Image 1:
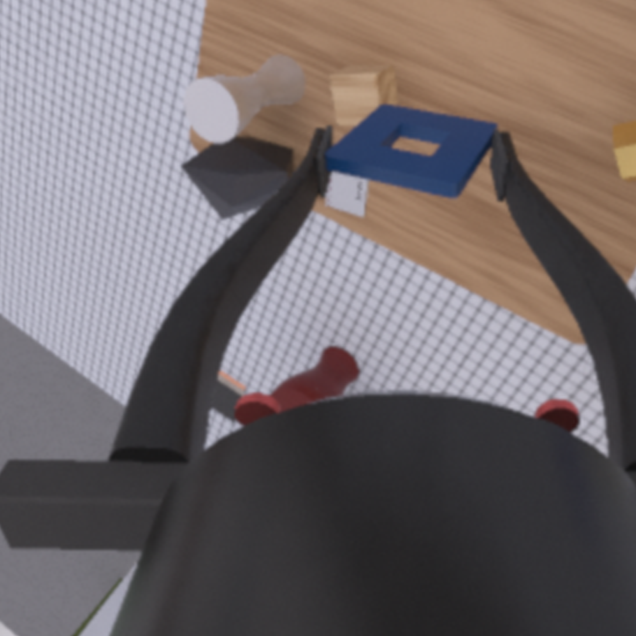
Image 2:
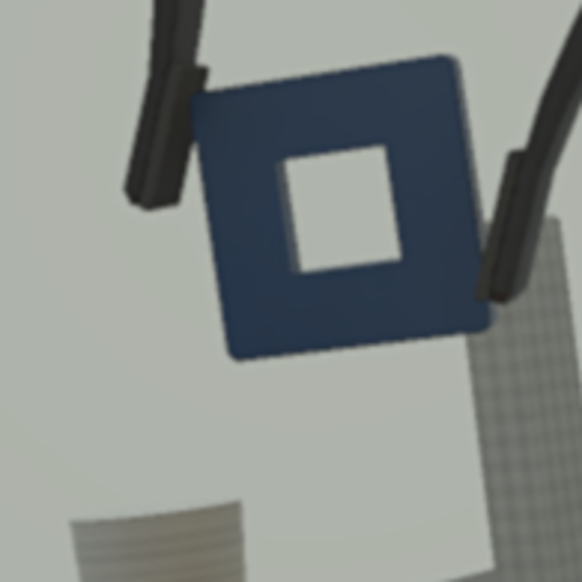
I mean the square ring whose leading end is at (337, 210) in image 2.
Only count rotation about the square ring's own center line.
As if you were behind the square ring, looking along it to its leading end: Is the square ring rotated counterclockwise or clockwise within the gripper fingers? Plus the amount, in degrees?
clockwise, 22°

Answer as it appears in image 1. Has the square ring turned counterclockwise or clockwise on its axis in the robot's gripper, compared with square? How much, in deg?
clockwise, 22°

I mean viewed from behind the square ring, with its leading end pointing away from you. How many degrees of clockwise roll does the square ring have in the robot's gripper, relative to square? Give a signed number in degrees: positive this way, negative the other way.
22
